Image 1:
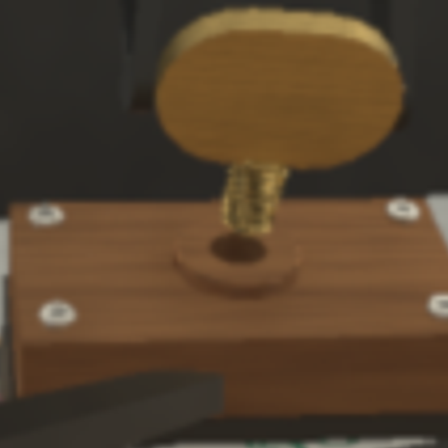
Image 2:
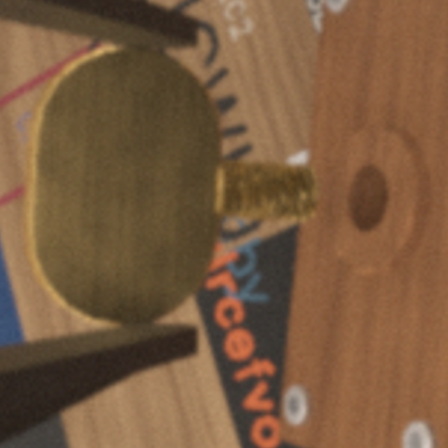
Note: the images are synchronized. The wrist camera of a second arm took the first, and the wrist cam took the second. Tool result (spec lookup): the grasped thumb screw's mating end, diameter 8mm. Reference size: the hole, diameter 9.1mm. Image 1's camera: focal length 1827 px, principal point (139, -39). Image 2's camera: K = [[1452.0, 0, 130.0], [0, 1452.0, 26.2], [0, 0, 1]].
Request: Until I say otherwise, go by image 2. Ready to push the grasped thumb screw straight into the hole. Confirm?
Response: No. Tilt the grasped thumb screw's back end 5° up in the image and 11° closer to the camera, pivoting on its tip. Move the grasped thumb screw 3 mm closer to the camera. Then guide it straight in.
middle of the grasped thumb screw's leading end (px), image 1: (246, 219)
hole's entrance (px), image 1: (238, 248)
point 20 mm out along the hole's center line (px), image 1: (247, 135)
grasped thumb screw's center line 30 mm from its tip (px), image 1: (284, 65)
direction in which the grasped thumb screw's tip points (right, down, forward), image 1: [-0.15, 0.81, 0.56]
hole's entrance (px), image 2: (367, 197)
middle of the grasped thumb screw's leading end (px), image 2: (309, 192)
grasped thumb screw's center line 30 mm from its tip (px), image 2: (89, 183)
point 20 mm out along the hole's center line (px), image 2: (239, 180)
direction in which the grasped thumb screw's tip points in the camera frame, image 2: [0.97, 0.07, 0.25]
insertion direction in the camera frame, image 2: [0.89, 0.16, 0.43]
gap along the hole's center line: 7 mm
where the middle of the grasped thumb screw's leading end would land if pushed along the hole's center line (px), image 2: (353, 198)
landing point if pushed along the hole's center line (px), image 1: (243, 259)
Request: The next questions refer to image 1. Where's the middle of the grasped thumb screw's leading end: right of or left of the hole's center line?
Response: right
